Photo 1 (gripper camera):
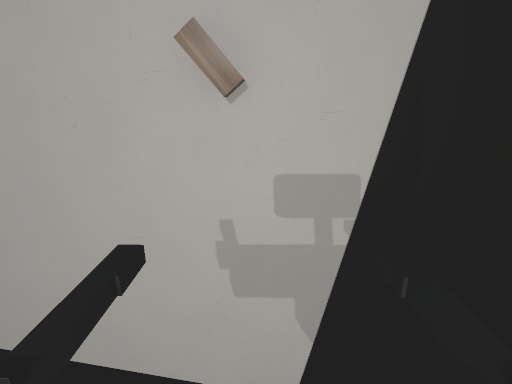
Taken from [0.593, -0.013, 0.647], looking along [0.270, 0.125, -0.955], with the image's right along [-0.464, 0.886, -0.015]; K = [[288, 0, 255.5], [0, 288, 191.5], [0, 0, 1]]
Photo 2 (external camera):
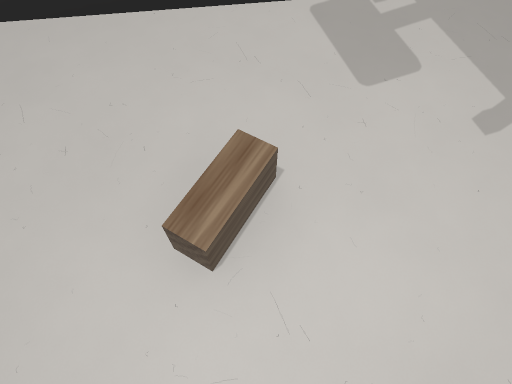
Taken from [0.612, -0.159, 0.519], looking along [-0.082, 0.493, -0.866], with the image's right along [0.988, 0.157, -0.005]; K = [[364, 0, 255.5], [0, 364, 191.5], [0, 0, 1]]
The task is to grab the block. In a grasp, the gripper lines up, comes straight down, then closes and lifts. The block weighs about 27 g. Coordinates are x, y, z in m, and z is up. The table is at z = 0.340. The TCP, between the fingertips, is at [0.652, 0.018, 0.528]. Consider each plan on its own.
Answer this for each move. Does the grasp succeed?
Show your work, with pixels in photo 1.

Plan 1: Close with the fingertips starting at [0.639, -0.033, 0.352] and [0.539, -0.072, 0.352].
Open fingertips: [222, 134] and [231, 14]
Their height above the table: 0.012 m
Way in: clear.
The fingers overlap it by 0.016 m from their tips.
Width at the pads: 0.037 m
Once gripped, the pads press on it about 10° from head-on.
Weight: about 27 g
Center of mass: [211, 60], 0.020 m horizontally from the middle of where it's gripped
The pads can hold that.
Answer: Yes

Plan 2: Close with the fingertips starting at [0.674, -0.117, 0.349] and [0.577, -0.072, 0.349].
Open fingertips: [133, 126] and [214, 56]
Their height above the table: 0.009 m
Way in: a finger hits the block at [210, 50].
Answer: No

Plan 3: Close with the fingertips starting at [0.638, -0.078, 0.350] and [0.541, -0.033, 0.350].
Open fingertips: [182, 112] and [268, 39]
Their height above the table: 0.010 m
Way in: clear.
The fingers overlap it by 0.018 m from their tips.
Width at the pads: 0.024 m
Once gripped, the pads press on it head-on.
Weight: about 27 g
Center of mass: [211, 60], 0.017 m horizontally from the middle of where it's gripped
The pads can hold that.
Answer: Yes

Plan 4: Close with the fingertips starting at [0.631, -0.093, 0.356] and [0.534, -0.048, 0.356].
Open fingertips: [169, 98] and [256, 21]
Their height above the table: 0.016 m
Way in: clear.
The fingers overlap it by 0.013 m from their tips.
Width at the pads: 0.024 m
Once gripped, the pads press on it head-on.
Weight: about 27 g
Center of mass: [211, 60], 0.001 m horizontally from the middle of where it's gripped
The pads can hold that.
Answer: Yes

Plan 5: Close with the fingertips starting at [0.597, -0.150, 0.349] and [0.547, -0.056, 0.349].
Open fingertips: [128, 34] and [243, 34]
Their height above the table: 0.009 m
Way in: clear.
The fingers overlap it by 0.020 m from their tips.
They meet a corner or a slope.
That's too steep for friction to hold.
Answer: No
